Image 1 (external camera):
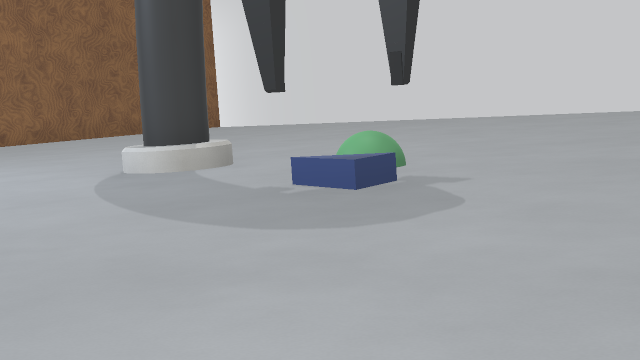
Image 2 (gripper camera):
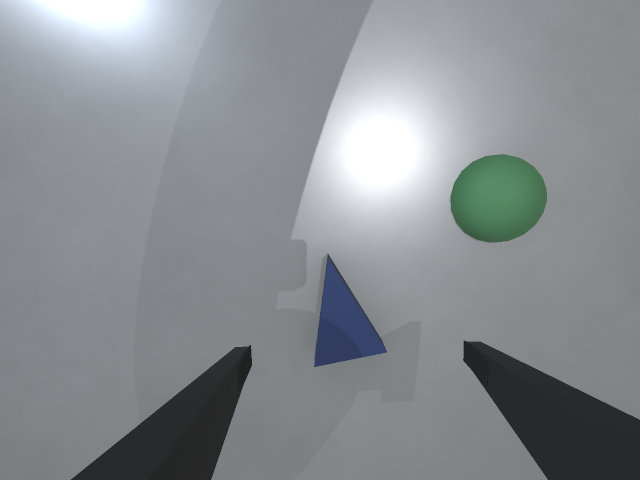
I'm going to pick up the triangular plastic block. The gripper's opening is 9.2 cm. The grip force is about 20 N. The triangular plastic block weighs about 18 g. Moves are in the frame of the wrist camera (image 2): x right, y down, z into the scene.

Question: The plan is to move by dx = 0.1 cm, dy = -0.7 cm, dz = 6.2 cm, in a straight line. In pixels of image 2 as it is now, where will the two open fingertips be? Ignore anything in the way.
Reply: (273, 308) and (420, 304)

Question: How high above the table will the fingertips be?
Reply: -0.8 cm

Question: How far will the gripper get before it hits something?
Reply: About 5.5 cm

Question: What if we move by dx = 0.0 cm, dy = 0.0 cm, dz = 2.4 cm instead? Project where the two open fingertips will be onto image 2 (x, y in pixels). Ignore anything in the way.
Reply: (261, 338) and (442, 334)

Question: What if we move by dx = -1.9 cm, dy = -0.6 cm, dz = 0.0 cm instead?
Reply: (208, 341) and (419, 336)

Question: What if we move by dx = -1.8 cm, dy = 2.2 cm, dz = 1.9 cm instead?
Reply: (223, 387) and (409, 383)

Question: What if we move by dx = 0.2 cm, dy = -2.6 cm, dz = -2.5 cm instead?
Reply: (242, 307) and (501, 301)

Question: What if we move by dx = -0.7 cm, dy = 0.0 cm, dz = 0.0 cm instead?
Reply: (235, 355) and (447, 350)

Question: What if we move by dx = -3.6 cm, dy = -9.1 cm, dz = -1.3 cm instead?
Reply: (154, 137) and (387, 129)

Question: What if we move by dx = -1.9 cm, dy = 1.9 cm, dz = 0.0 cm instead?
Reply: (207, 399) and (418, 394)
